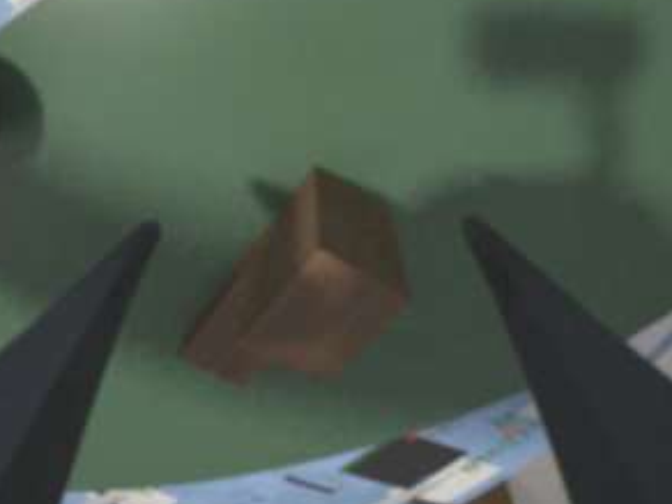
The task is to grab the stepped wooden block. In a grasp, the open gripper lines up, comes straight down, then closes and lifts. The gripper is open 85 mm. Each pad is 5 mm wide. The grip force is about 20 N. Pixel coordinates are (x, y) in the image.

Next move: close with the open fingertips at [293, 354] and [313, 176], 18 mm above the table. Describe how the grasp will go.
It's held firmly, and lifts cleanly.
